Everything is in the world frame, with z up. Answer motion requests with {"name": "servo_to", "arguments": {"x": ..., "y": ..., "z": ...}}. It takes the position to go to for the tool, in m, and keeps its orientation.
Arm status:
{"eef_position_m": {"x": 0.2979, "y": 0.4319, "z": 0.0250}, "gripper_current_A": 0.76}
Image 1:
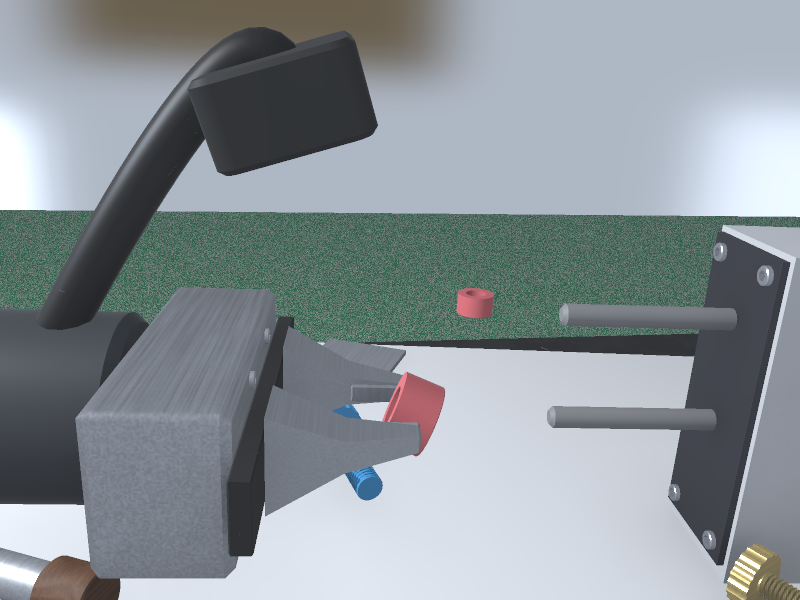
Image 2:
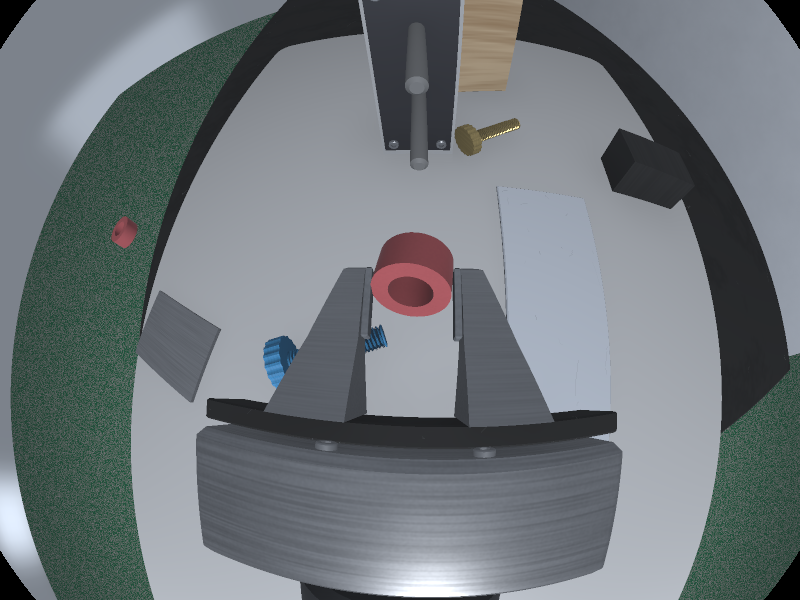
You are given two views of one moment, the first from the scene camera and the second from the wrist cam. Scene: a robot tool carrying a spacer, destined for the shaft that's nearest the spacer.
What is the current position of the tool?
{"x": 0.2979, "y": 0.4319, "z": 0.0250}
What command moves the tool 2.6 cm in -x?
{"name": "servo_to", "arguments": {"x": 0.2719, "y": 0.4319, "z": 0.0250}}
